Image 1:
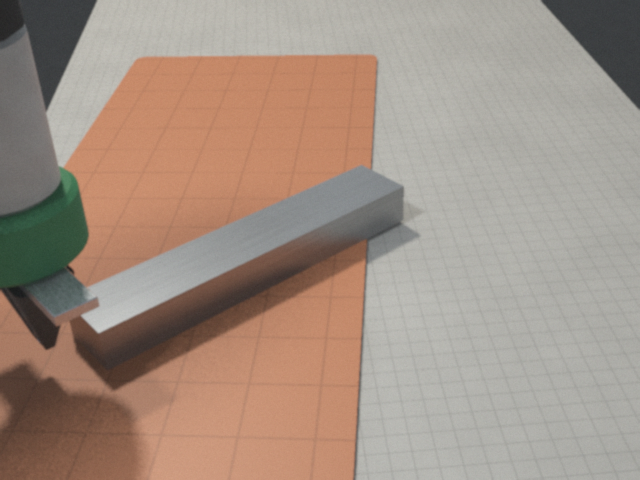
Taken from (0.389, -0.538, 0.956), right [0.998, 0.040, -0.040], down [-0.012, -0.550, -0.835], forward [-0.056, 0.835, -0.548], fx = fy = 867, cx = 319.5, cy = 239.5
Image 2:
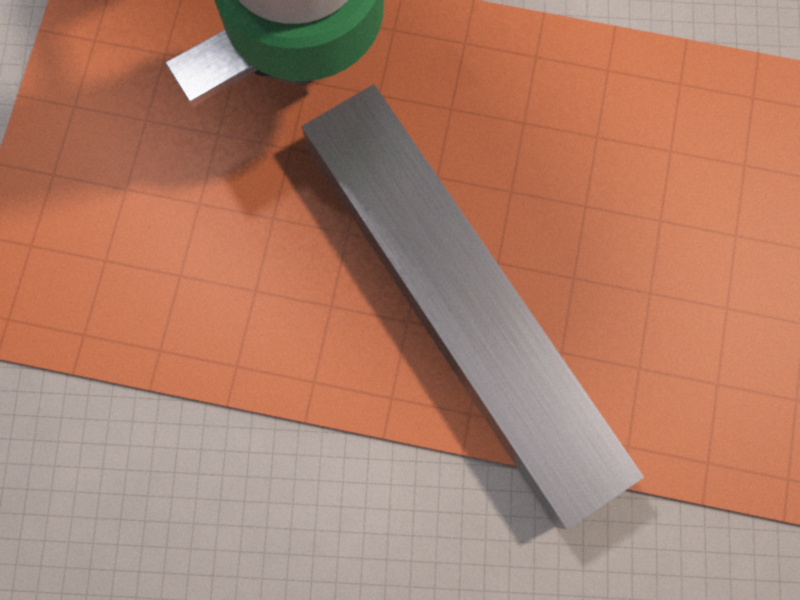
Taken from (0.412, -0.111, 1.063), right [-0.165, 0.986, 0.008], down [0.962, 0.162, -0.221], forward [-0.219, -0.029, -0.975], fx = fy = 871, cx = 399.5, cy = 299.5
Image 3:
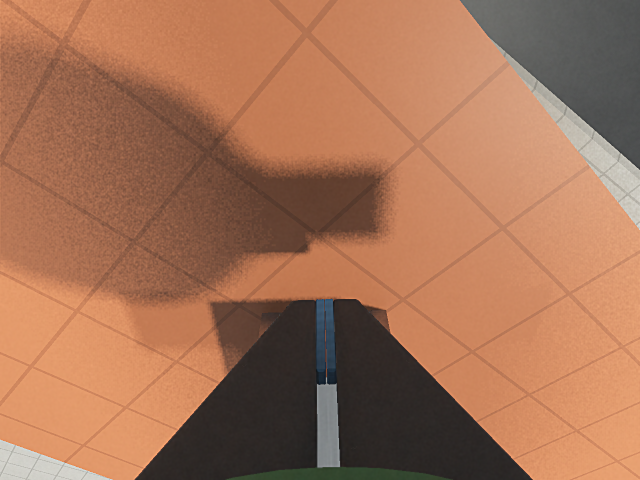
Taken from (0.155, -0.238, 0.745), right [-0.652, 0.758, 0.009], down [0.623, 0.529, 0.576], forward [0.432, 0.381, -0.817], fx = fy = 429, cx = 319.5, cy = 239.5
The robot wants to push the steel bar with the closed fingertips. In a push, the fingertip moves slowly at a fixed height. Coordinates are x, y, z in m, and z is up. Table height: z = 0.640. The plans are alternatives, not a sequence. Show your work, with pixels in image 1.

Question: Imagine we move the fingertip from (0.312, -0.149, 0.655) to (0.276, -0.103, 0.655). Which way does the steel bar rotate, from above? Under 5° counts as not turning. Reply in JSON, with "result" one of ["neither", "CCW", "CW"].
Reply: Center of mass: (249, 255)
Path: (232, 307) to (184, 262)
Looking along the push, its line passes 0.037 m left of the center of mass.
Pushing on the left turns it clockwise.
Answer: {"result": "CW"}

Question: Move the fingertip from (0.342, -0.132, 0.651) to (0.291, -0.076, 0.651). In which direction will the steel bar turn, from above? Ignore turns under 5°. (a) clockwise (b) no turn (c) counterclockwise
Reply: Center of mass: (249, 255)
Path: (287, 295) to (214, 243)
Looking along the push, its line passes 0.007 m left of the center of mass.
Pushing on the left turns it clockwise.
Answer: a

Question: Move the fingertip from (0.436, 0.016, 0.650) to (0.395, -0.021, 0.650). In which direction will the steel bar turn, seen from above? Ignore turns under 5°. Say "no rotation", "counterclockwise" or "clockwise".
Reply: Center of mass: (249, 255)
Path: (432, 172) to (376, 199)
The line of the push goes through the center of mass.
That leaves almost no lever to turn it.
Answer: no rotation

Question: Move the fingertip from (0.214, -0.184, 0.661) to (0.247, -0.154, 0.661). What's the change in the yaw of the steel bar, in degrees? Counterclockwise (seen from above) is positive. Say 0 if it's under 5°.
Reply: Center of mass: (249, 255)
Path: (44, 341) to (117, 306)
The line of the push goes through the center of mass.
That leaves almost no lever to turn it.
Answer: 0
